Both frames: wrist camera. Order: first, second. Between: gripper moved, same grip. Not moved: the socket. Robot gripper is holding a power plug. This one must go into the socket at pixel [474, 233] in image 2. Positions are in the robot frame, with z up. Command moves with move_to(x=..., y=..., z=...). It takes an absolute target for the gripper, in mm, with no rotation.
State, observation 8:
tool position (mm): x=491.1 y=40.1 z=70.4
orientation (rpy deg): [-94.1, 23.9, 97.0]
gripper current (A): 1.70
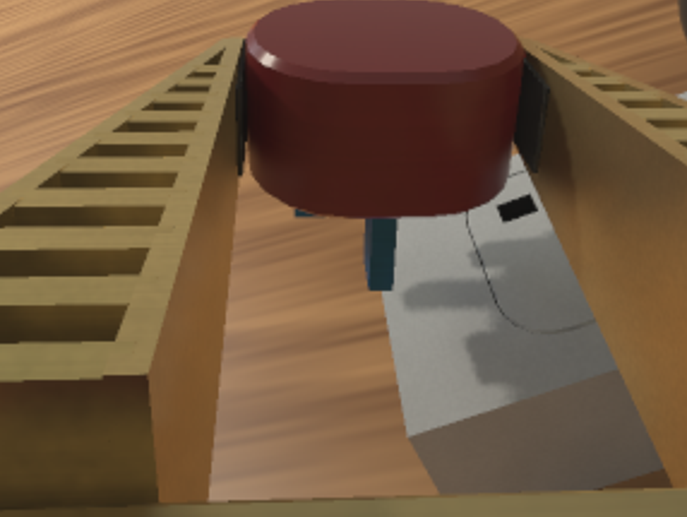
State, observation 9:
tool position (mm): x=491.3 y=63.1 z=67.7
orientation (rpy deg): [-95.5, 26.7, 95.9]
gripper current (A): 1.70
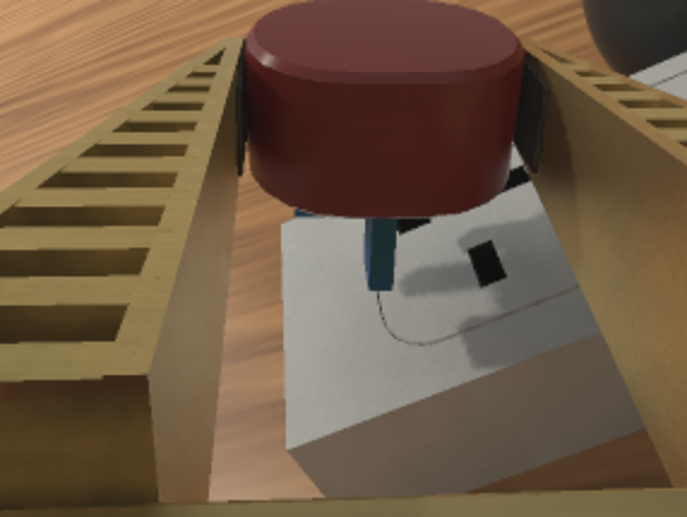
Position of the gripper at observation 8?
x=491.1 y=40.1 z=70.4
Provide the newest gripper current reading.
1.70 A
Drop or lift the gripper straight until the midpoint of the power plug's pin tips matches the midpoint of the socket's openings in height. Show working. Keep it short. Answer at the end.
Now at x=491.3 y=63.1 z=67.7
Move by x=0.0 y=0.0 z=-13.7
x: 491.3 + 0.0 = 491.3
y: 63.1 + 0.0 = 63.1
z: 67.7 - 13.7 = 54.0
Answer: move_to(x=491.3, y=63.1, z=54.0)
